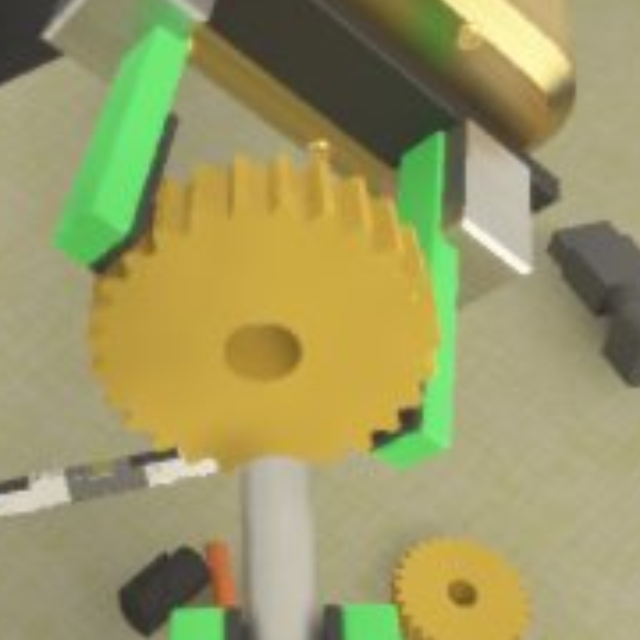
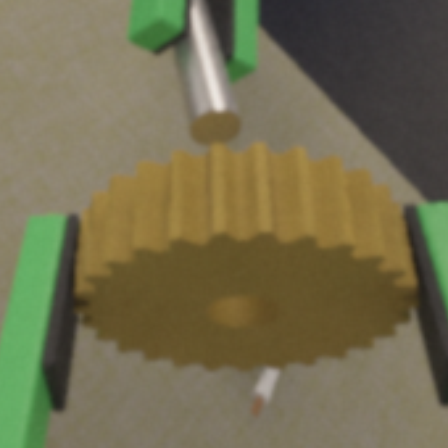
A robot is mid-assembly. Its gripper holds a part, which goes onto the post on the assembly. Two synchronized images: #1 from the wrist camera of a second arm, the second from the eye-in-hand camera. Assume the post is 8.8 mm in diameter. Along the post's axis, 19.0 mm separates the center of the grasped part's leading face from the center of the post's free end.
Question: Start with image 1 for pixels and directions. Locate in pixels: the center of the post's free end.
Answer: (276, 475)
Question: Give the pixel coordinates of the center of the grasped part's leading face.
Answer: (262, 352)
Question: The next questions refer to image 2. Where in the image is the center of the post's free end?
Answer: (215, 128)
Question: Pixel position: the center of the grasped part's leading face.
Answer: (239, 229)
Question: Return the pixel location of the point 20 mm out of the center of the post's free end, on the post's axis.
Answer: (241, 228)
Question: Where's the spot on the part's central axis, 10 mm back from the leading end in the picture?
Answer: (243, 297)
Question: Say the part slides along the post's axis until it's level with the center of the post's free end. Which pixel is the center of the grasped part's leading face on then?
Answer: (215, 135)
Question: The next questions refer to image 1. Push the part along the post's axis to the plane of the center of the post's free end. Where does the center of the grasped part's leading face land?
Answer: (267, 480)
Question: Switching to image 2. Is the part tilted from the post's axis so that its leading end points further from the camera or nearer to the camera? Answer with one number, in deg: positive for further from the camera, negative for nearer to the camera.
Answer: -9
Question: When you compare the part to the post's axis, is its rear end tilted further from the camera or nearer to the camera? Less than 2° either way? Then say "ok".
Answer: Further
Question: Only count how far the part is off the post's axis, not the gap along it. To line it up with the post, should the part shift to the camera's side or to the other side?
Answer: the camera's side
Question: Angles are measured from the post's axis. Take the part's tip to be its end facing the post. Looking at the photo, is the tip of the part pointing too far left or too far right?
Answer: It's pointing too far right.
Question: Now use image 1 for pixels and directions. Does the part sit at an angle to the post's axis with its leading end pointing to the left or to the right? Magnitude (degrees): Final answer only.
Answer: 0°
